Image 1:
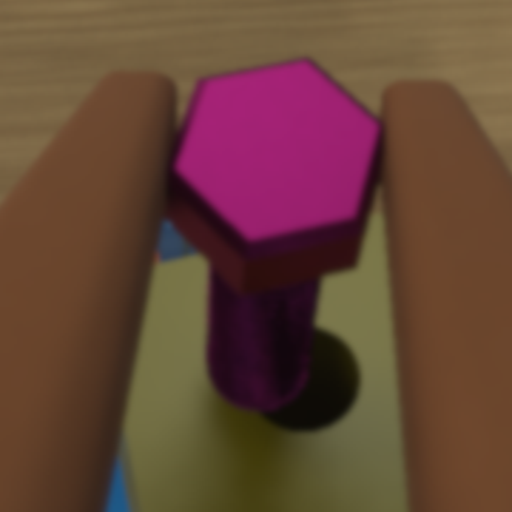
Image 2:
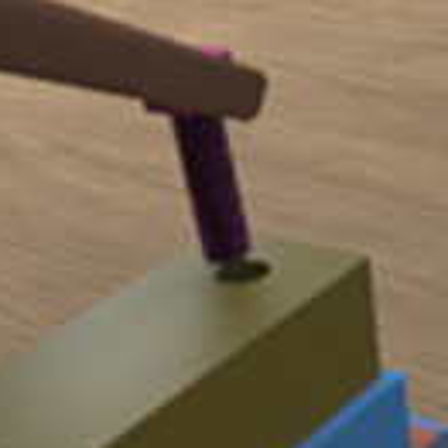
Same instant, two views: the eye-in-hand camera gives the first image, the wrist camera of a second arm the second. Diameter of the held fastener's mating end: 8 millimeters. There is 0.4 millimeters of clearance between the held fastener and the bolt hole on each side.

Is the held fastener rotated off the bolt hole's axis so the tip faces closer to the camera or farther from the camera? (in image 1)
Farther
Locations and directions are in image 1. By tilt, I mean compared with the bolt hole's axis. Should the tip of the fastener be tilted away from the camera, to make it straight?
No
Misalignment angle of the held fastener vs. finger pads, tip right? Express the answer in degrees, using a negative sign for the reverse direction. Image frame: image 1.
-2
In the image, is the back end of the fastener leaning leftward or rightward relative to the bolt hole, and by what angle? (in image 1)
Rightward, 2°
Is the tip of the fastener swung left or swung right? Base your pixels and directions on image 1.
It's swung left.
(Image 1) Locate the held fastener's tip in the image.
[256, 361]
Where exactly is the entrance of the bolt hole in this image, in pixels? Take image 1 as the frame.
[303, 377]
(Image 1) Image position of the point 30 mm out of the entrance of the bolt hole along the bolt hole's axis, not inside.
[315, 137]
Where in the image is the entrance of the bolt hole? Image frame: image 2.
[242, 271]
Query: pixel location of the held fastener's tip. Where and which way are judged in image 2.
[228, 253]
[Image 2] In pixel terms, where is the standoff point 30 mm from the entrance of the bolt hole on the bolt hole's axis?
[215, 82]
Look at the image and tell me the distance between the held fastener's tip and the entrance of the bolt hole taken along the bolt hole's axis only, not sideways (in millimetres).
2.0
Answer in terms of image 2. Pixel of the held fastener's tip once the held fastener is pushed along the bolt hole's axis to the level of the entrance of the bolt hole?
[229, 265]
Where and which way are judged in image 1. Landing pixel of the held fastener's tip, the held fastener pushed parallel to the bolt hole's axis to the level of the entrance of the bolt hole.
[256, 375]
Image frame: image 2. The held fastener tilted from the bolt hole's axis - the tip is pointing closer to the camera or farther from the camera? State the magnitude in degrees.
5 deg farther
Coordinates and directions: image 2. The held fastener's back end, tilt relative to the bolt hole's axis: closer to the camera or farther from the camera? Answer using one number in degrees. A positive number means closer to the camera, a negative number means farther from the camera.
5
